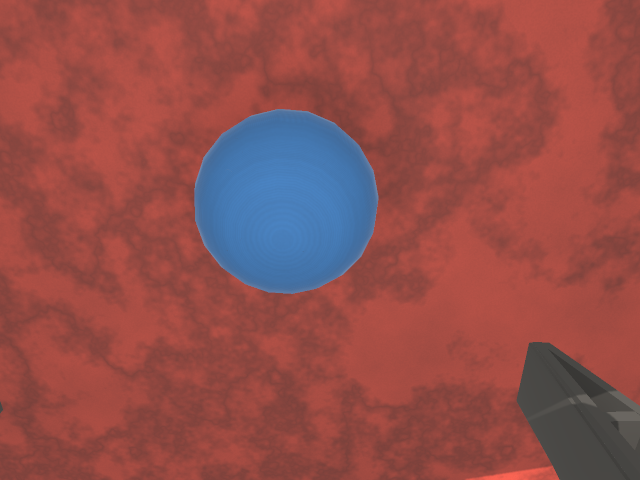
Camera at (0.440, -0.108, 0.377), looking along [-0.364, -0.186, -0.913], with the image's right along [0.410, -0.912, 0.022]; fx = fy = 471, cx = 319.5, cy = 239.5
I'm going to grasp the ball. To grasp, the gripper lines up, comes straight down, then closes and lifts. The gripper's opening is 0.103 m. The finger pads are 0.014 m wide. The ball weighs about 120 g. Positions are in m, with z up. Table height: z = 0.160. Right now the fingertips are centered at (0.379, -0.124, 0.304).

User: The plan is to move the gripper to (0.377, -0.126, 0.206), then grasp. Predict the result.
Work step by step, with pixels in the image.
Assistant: Open fingertips: (152, 212) and (417, 210)
Their height above the table: 0.046 m
Way in: clear.
The fingers overlap it by 0.027 m from their tips.
Width at the pads: 0.070 m
Once gripped, the pads press on it about 10° from head-on.
Weight: about 120 g
Center of mass: (287, 202), 0.001 m horizontally from the middle of where it's gripped
The pads can hold that.
Answer: It's held firmly, and lifts cleanly.

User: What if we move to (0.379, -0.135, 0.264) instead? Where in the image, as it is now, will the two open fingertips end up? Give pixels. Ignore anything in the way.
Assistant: (122, 294) and (495, 290)
